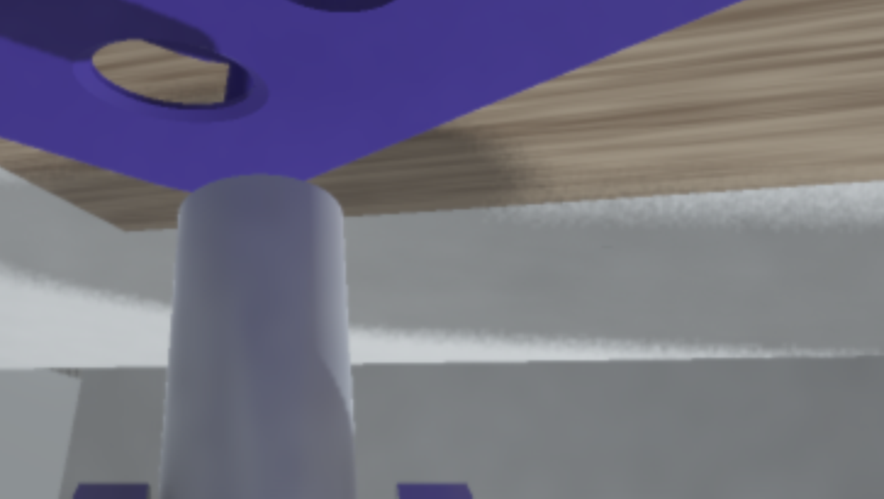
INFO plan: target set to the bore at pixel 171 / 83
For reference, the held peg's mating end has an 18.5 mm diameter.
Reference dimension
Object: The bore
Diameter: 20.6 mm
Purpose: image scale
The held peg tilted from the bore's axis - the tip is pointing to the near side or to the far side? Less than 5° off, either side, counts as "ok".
Far side
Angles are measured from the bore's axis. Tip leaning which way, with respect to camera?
Away from the camera.
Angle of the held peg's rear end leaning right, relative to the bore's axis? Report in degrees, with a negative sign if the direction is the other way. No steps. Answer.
+5
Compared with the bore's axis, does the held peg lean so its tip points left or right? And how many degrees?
5° left
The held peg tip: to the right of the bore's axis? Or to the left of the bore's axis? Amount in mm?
12.8 mm right
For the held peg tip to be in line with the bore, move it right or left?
Left
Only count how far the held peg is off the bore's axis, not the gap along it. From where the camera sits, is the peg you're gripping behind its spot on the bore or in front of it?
In front
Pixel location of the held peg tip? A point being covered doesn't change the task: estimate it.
(260, 218)
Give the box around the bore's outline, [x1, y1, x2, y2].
[89, 46, 252, 116]
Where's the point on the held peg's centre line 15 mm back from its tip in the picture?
(259, 352)
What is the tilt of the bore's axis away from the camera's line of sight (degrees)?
67
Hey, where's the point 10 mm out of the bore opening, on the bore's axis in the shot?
(157, 160)
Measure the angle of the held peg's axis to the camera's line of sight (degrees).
61
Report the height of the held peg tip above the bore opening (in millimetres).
16.7
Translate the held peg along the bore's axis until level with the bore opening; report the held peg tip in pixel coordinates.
(276, 82)
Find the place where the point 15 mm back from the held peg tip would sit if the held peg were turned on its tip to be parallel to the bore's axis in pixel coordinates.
(244, 361)
